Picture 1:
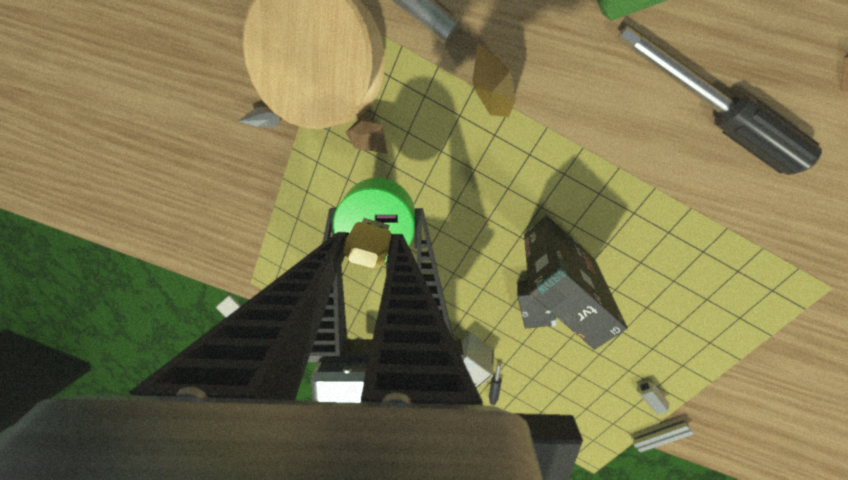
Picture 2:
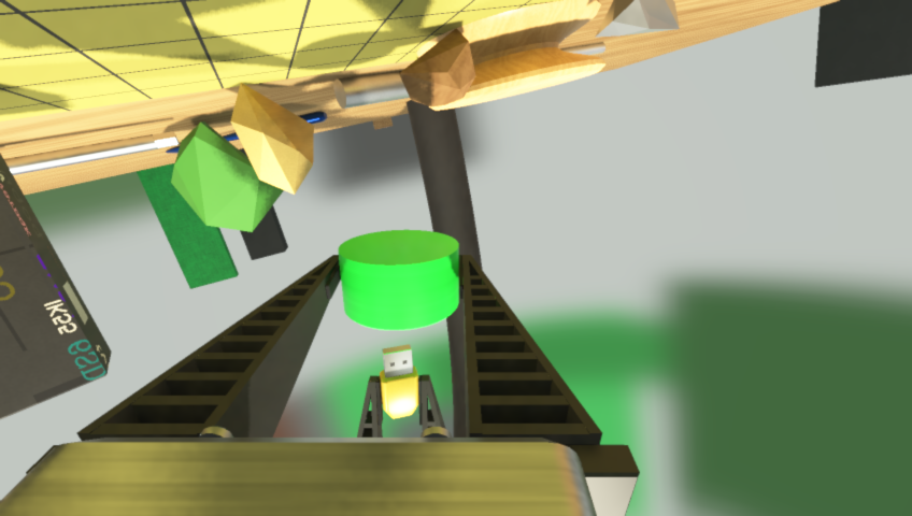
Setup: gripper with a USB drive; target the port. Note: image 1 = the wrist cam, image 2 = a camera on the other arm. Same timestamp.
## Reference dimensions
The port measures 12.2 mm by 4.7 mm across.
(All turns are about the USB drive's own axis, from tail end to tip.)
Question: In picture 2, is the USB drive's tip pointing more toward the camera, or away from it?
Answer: toward
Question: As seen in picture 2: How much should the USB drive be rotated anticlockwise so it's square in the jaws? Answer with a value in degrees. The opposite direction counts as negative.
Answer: -15
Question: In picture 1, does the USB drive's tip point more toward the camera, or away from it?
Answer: away
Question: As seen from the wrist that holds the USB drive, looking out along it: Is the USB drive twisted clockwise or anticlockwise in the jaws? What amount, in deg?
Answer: clockwise, 15 degrees
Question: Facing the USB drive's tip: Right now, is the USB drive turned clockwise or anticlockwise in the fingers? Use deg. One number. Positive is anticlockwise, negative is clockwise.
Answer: 15
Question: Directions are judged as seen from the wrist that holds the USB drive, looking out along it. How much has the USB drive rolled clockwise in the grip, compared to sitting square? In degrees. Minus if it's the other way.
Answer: 15
